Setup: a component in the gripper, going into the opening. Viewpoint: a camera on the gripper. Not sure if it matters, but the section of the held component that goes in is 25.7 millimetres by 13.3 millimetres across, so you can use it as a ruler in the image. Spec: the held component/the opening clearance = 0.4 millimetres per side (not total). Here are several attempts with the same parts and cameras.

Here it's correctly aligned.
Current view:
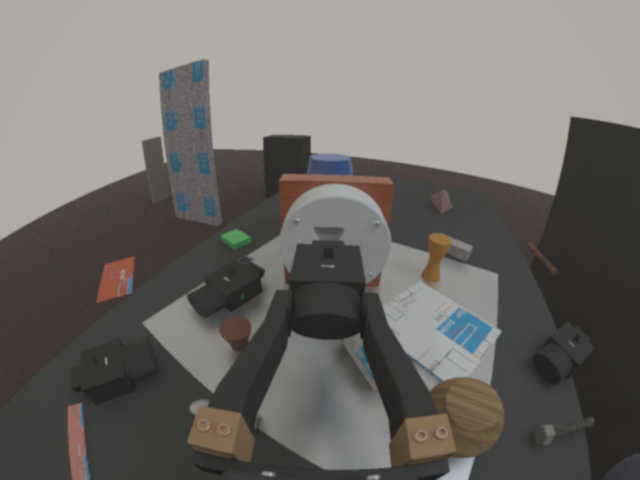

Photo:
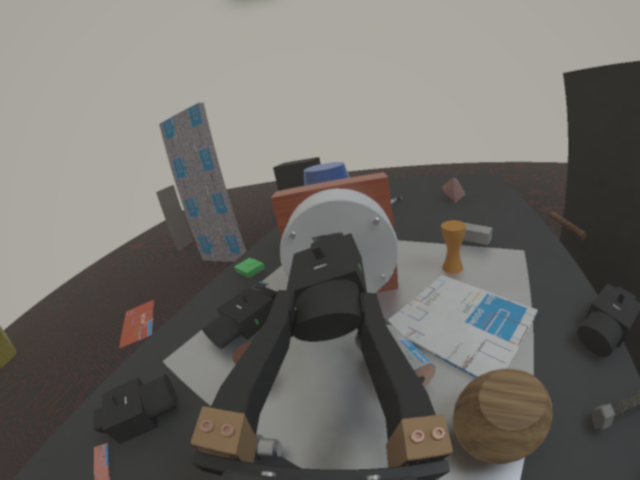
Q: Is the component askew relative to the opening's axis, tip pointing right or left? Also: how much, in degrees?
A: Left, 1.1°

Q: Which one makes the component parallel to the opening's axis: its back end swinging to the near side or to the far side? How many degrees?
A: Near side, 6.0°

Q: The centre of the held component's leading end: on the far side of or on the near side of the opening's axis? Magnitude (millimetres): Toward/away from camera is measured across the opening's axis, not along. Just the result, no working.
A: Near side, 2 mm

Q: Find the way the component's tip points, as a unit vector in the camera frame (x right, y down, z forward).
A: [0.04, -0.51, 0.86]

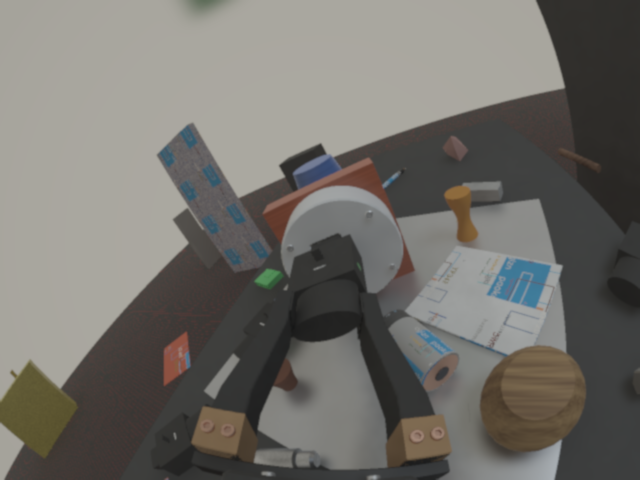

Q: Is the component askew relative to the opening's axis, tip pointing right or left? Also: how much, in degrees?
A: Right, 0.3°

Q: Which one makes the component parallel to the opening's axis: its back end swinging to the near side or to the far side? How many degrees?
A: Near side, 0.1°

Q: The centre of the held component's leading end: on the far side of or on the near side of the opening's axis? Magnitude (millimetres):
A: 0 mm

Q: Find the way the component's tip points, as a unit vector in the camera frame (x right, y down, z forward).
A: [0.04, -0.48, 0.88]

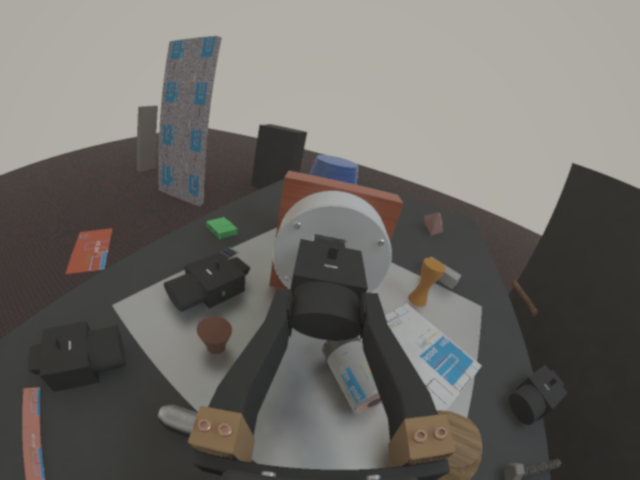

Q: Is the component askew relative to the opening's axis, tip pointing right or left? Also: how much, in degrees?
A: 0.0°

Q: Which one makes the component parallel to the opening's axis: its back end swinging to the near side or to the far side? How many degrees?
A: 0.0°

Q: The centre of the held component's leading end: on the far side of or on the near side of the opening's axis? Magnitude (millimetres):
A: 0 mm

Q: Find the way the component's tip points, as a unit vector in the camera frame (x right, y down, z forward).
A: [0.04, -0.48, 0.88]
